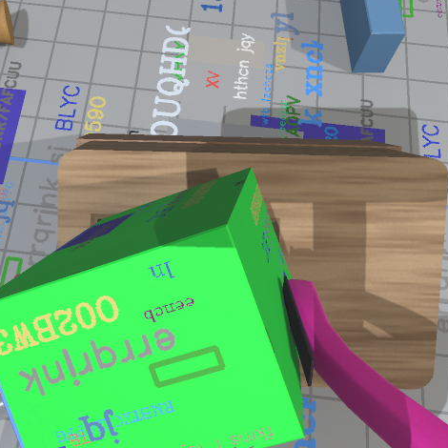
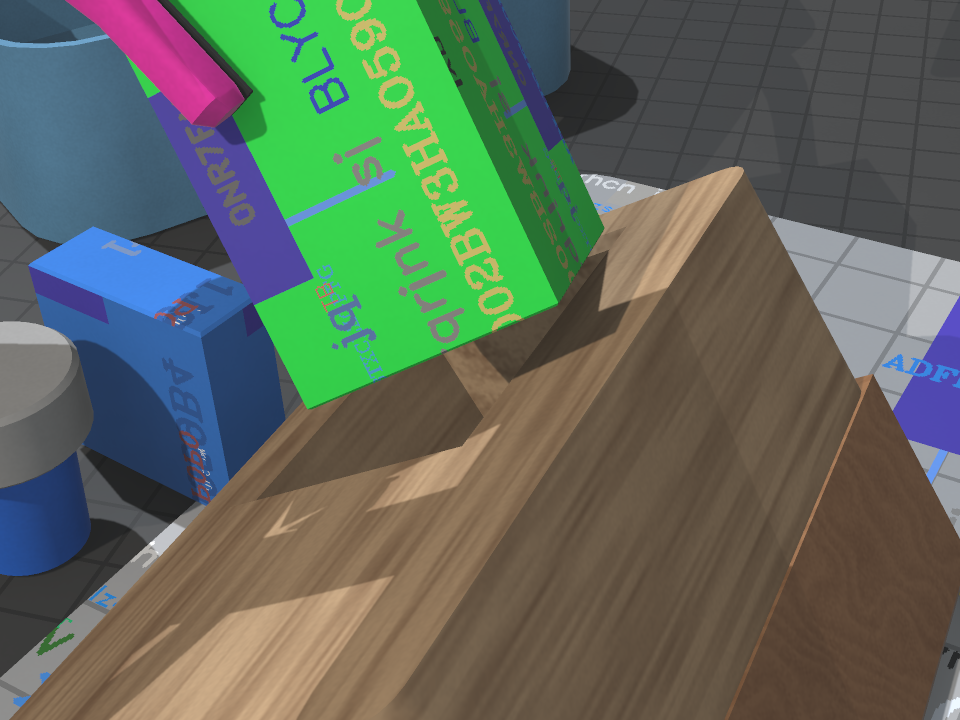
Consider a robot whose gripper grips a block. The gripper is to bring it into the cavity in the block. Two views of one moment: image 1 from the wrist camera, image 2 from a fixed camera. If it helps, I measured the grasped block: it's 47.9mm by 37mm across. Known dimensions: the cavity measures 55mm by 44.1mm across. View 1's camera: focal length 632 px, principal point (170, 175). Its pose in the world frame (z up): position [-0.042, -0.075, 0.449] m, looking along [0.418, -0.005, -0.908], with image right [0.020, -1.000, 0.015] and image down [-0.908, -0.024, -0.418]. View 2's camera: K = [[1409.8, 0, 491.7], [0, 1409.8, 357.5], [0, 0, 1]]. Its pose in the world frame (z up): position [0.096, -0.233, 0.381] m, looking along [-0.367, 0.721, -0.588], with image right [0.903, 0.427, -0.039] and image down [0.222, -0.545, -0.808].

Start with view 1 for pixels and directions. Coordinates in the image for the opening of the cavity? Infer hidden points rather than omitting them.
(183, 290)
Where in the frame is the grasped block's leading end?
(196, 250)
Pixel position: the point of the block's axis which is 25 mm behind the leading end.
(184, 272)
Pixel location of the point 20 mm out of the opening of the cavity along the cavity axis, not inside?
(184, 312)
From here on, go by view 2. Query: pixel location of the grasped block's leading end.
(469, 312)
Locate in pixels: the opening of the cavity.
(431, 363)
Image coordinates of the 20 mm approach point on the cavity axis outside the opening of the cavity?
(362, 255)
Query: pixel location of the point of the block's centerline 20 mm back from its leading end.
(408, 187)
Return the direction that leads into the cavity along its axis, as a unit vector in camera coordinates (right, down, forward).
[0.51, 0.81, 0.31]
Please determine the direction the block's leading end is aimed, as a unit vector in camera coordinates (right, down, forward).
[0.43, 0.89, 0.18]
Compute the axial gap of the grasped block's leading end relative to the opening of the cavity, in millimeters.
7.2 mm
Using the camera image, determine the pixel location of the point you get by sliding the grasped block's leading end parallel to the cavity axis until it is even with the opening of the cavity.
(494, 353)
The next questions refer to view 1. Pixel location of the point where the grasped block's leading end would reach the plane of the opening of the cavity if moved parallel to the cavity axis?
(195, 245)
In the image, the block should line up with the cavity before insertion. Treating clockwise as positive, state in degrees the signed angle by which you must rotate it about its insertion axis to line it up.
+21.8°
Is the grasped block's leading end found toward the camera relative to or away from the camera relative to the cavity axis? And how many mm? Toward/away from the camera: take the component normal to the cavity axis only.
toward, 14.1 mm
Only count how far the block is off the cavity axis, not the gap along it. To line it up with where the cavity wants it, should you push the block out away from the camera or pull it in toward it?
Push out
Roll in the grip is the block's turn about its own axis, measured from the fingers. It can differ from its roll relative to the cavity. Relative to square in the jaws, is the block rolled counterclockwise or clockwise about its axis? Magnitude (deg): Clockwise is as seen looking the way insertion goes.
counterclockwise, 21.8 degrees
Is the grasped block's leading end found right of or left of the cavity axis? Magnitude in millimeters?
right, 5.7 mm
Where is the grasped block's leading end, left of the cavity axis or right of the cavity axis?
right
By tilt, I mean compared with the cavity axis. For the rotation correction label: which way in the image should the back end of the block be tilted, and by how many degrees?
Right, 9.9°
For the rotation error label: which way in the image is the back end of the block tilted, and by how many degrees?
Left, 9.9°
